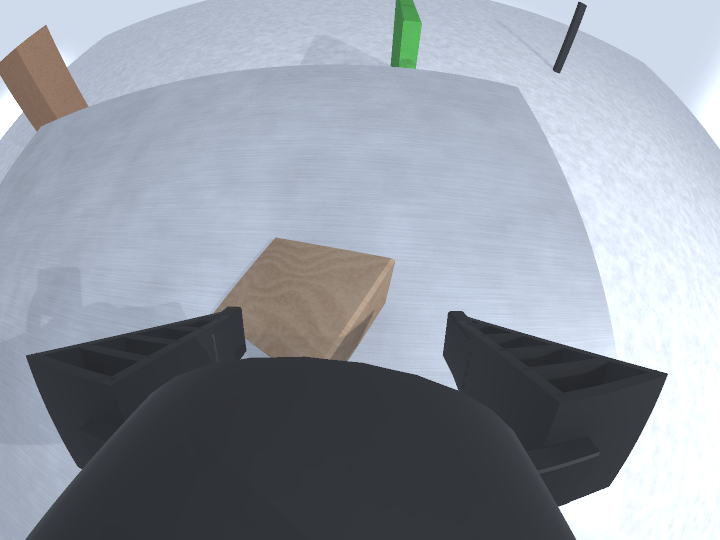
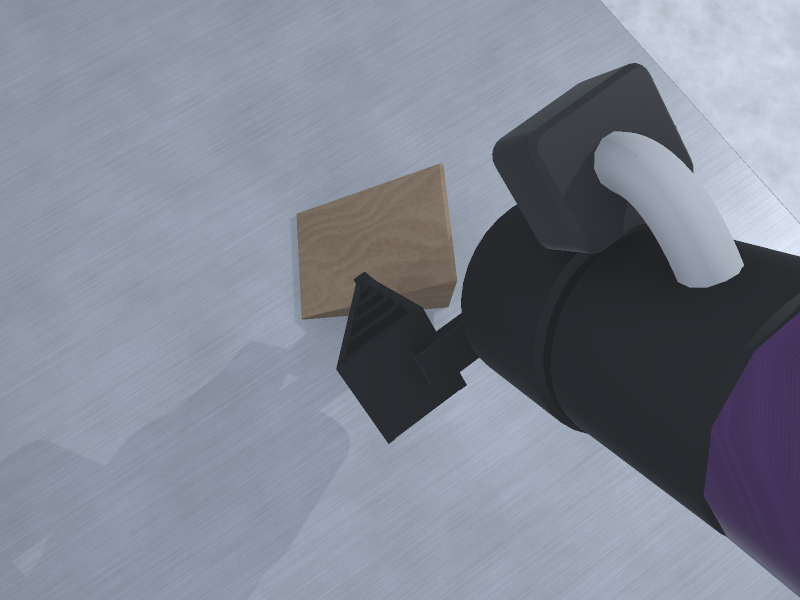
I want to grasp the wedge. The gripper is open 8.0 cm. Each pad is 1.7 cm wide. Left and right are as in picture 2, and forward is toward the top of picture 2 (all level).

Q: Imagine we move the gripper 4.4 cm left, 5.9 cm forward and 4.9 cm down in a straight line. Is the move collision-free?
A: No
